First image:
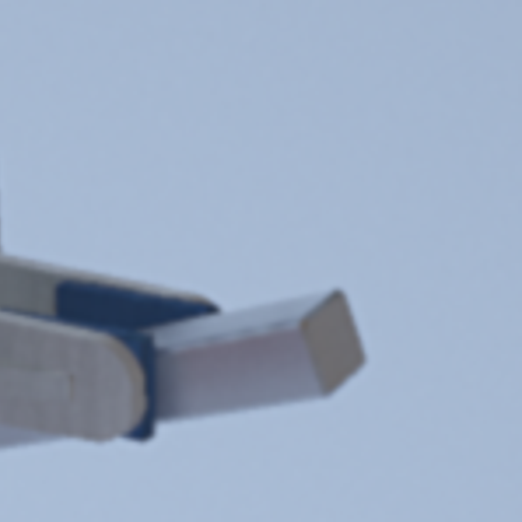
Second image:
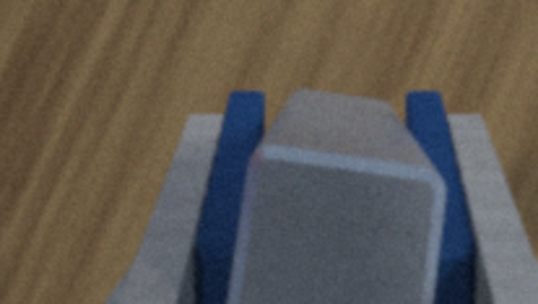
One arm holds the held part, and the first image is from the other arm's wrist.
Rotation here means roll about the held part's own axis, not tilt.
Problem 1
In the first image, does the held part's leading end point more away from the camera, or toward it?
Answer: Toward
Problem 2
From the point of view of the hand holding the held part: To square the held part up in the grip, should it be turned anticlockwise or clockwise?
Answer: Anticlockwise
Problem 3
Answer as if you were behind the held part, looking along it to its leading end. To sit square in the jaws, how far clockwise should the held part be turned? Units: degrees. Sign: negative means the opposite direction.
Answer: -8
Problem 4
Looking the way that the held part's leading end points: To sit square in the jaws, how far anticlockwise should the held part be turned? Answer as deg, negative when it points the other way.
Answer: +8
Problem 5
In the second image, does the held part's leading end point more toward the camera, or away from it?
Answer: Away
